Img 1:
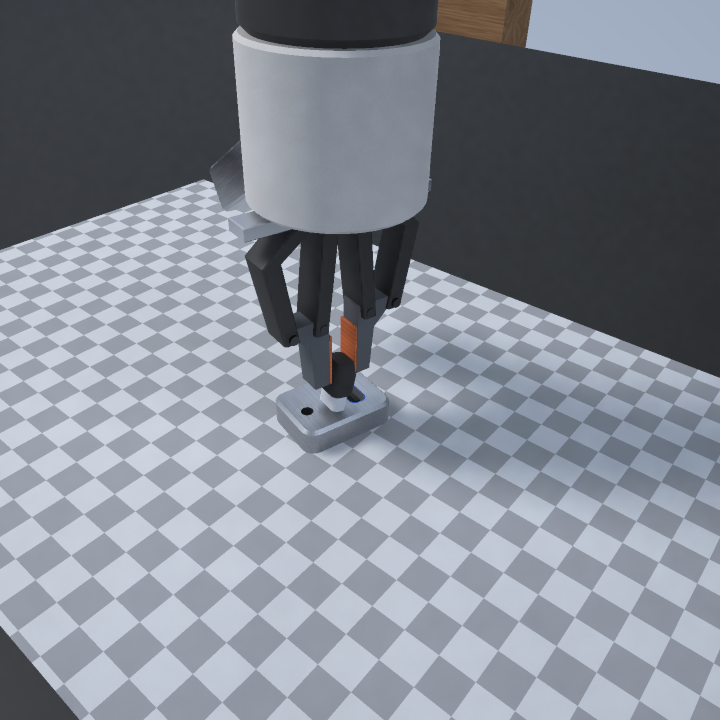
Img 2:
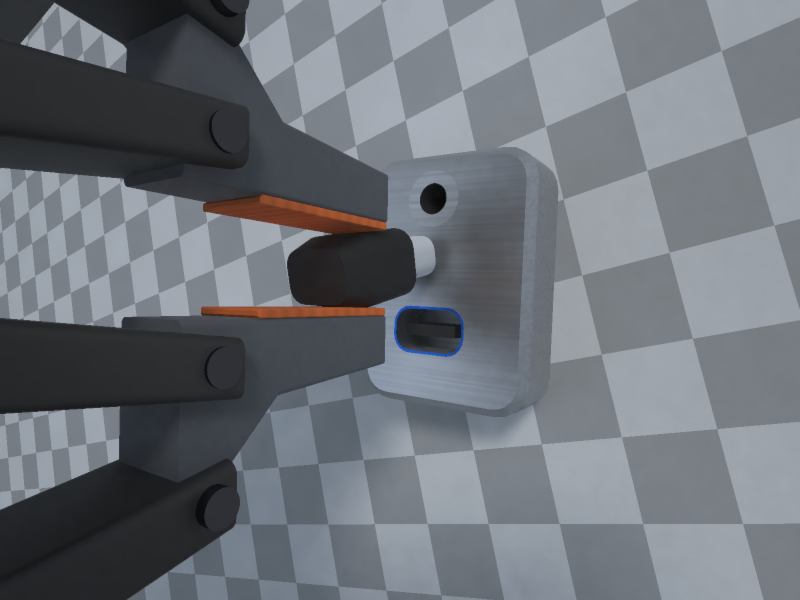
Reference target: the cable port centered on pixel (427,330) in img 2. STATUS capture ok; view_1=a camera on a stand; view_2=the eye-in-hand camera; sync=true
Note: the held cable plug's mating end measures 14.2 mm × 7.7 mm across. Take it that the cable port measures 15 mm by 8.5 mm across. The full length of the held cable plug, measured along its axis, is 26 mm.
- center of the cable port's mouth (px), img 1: (351, 393)
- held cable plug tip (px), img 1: (331, 403)
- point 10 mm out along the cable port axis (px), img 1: (351, 377)
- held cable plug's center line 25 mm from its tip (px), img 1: (341, 360)
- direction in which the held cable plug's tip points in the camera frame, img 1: [-0.19, 0.86, 0.47]
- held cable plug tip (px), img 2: (404, 256)
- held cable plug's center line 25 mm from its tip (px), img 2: (319, 276)
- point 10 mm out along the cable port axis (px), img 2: (399, 332)
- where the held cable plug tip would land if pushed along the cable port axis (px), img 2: (412, 257)
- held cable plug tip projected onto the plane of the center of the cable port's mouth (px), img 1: (331, 407)

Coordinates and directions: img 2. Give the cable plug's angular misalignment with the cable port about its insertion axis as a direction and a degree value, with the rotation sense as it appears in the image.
anticlockwise 2 deg

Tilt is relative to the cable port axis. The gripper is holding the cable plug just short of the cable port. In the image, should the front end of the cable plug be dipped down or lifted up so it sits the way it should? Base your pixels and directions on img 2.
down

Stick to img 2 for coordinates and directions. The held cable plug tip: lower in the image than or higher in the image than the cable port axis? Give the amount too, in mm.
higher, 14.6 mm

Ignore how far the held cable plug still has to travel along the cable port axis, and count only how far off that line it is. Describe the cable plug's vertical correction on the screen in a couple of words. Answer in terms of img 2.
Move it down

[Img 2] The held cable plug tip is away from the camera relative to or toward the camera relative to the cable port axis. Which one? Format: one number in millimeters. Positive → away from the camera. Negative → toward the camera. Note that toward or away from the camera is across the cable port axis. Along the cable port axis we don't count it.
4.3

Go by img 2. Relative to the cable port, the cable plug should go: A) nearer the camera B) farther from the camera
A
